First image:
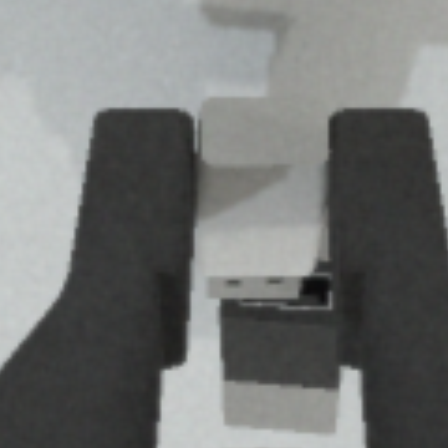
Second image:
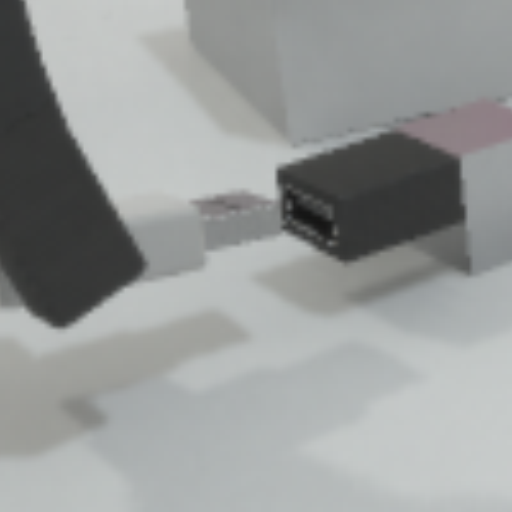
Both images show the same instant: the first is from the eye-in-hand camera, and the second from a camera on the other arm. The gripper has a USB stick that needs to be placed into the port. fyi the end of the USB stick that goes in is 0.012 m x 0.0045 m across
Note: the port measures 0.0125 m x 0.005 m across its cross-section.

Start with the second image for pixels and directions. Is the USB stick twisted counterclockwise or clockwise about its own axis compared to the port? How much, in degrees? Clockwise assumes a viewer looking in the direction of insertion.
counterclockwise, 7 degrees

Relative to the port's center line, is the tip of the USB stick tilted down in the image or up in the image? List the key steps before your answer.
Tip at [263, 212]
10 mm back along its center line: [196, 226]
If it were straight, that would be at [199, 233]
The difference has a component of 7.8 px up in the image
At about 7.46 px/mm, that's 7.8 / 7.46 = 1.0 mm
Its back end leans asin(1.0 / 10) = 6° that way, so its tip points down in the image
=> down

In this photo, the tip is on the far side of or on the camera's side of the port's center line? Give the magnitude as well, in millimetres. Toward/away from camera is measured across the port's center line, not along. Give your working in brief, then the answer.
The second image: tip at [263, 212], port at [310, 215]
The first image: tip at [252, 283], port at [285, 289]
Let g be the gap along the axis, d the offset away from the second image's camera, and s the offset downward in the second image
s ≈ -2.5 mm
In the second image it looks 5.9 mm out along the axis: 0.9 g + 0.43 d = 5.9
In the first image it looks -4.4 mm across the axis (right is positive): 0.93 d - 0.36 s = -4.4
Solving: g = 9.3 mm, d = -5.7 mm
=> camera's side, 5.7 mm
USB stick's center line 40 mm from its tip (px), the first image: [264, 131]
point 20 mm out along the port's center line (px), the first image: [287, 213]
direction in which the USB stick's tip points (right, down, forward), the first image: [-0.04, 0.49, 0.87]
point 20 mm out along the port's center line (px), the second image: [185, 257]
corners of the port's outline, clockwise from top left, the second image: [286, 187], [331, 210], [335, 243], [290, 219]
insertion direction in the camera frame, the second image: [0.81, -0.33, 0.49]
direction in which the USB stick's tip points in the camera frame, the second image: [0.84, -0.23, 0.50]
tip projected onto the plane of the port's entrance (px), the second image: [321, 192]
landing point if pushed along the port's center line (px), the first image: [252, 316]
